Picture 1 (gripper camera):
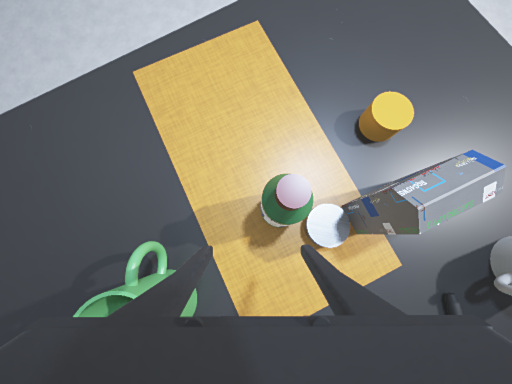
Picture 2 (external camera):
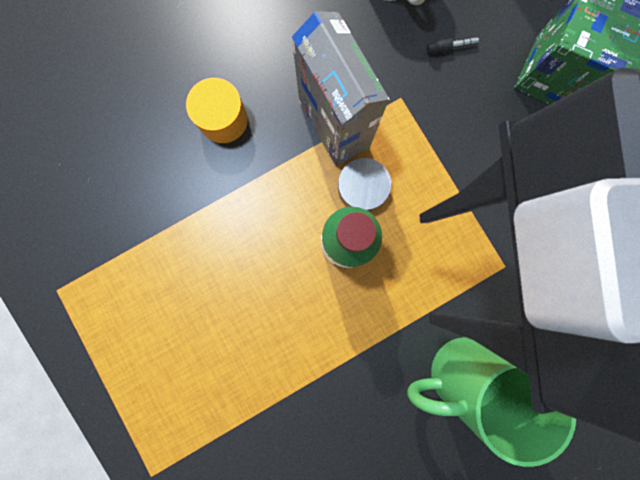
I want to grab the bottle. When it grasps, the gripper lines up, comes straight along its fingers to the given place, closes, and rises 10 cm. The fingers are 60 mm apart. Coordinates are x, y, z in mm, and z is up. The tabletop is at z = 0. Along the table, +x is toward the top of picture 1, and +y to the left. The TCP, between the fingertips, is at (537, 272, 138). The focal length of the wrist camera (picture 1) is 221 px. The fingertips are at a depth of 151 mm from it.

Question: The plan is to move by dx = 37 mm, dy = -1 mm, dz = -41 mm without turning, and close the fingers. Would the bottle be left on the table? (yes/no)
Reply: yes

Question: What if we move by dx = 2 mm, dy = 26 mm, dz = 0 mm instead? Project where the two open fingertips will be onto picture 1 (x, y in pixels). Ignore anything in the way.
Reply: (175, 247) and (262, 246)

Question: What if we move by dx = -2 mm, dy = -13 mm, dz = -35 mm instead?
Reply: (236, 250) and (307, 249)

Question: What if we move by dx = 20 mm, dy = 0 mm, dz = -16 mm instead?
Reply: (217, 222) and (295, 221)

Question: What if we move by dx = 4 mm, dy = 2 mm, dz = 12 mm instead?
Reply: (207, 245) and (301, 244)
